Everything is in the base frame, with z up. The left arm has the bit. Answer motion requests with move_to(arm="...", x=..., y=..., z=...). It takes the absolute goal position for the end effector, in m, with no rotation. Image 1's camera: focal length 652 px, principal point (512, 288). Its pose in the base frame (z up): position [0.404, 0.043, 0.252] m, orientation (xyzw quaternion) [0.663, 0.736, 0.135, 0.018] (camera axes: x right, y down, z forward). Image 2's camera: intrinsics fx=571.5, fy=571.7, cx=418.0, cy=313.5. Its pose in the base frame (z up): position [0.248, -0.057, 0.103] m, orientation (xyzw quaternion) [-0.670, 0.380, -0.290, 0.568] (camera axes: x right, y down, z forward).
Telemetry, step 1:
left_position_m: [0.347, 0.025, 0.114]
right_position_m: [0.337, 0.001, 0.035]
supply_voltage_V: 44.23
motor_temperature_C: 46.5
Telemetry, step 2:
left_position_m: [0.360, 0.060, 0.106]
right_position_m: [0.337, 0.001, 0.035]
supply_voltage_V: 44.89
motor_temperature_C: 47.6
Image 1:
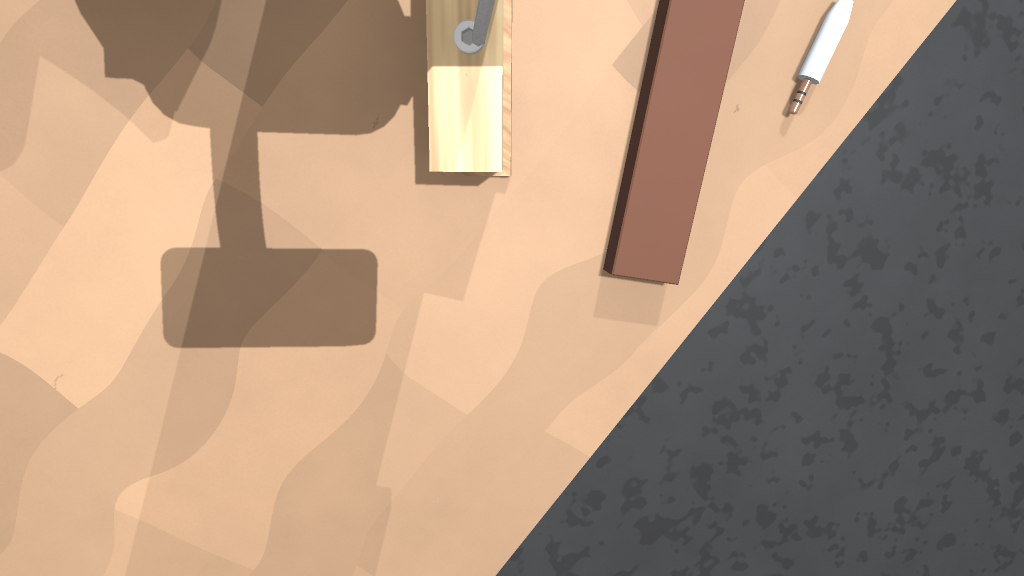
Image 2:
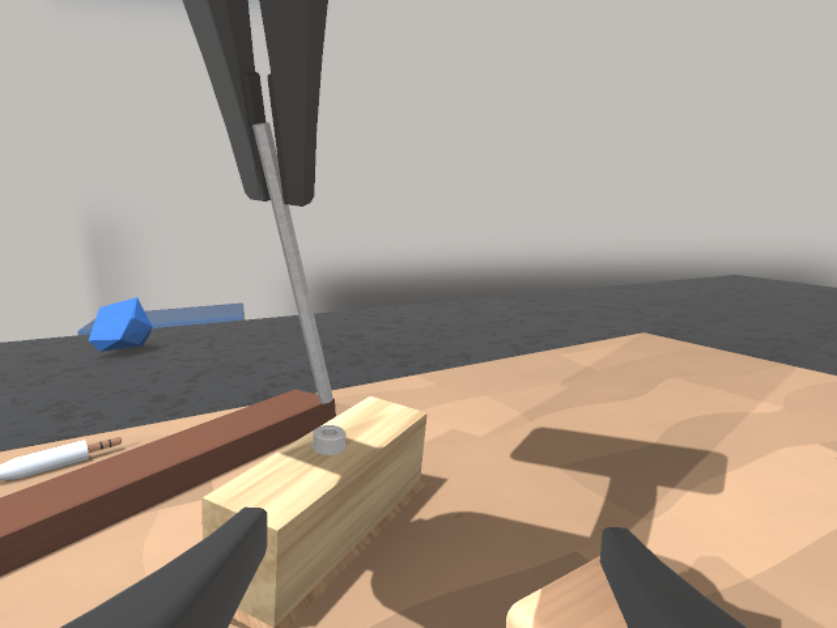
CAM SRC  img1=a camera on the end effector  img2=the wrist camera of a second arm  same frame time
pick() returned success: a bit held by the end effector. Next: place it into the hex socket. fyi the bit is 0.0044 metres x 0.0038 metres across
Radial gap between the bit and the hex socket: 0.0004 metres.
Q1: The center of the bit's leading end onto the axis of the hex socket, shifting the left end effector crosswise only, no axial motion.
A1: move_to(arm="left", x=0.358, y=0.056, z=0.105)

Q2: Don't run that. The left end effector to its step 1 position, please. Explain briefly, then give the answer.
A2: Now at [0.360, 0.060, 0.106]
Move by [-0.013, -0.035, 0.008]
x: 0.360 - 0.013 = 0.347
y: 0.060 - 0.035 = 0.025
z: 0.106 + 0.008 = 0.114
So: move_to(arm="left", x=0.347, y=0.025, z=0.114)

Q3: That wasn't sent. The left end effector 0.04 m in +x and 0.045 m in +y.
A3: move_to(arm="left", x=0.400, y=0.105, z=0.106)
